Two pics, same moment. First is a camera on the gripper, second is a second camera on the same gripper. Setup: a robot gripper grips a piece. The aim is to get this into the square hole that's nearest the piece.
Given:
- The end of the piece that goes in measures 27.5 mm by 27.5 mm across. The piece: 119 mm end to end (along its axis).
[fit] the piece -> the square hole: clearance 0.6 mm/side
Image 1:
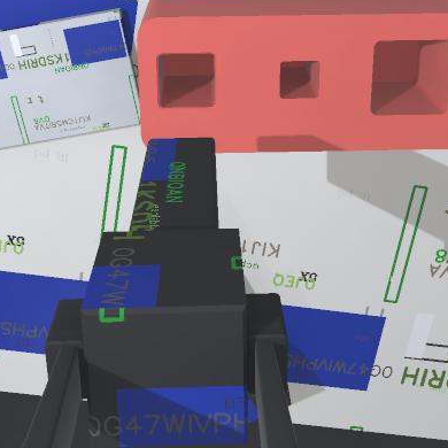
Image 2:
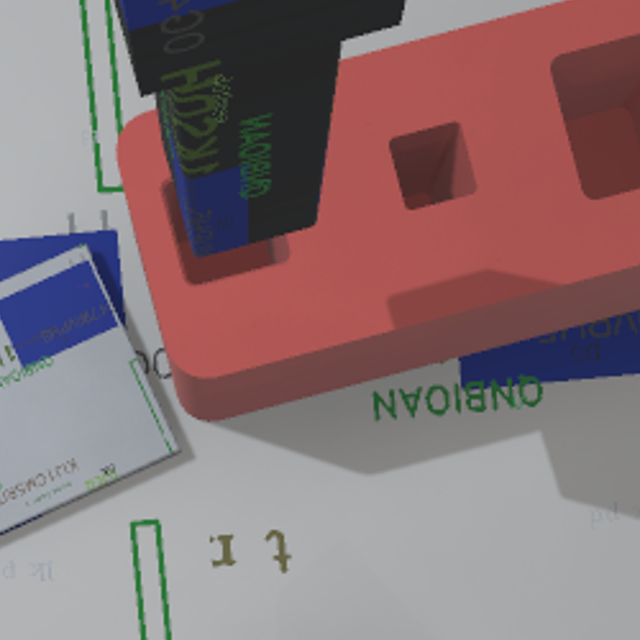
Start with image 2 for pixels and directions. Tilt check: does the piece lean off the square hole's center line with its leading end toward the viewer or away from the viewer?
toward
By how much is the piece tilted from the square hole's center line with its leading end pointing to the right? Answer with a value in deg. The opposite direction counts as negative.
1
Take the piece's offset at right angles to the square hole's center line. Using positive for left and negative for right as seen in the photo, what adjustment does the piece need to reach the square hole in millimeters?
+2.9 mm
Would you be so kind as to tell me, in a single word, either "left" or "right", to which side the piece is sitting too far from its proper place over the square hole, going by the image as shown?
right
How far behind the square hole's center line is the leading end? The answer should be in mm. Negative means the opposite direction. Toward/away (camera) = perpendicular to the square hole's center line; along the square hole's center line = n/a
-14.7
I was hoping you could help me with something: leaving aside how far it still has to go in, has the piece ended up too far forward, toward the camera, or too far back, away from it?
forward
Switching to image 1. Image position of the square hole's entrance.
[187, 81]
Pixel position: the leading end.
[182, 168]
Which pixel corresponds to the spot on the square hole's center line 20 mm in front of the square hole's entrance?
[186, 95]
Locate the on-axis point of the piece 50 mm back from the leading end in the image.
[177, 230]
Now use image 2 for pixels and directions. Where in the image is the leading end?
[239, 183]
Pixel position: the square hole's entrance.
[227, 220]
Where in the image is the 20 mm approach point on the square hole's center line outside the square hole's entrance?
[227, 192]
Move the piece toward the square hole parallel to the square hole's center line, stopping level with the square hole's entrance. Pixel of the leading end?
[237, 275]
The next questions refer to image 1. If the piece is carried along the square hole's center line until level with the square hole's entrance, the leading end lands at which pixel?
[185, 109]
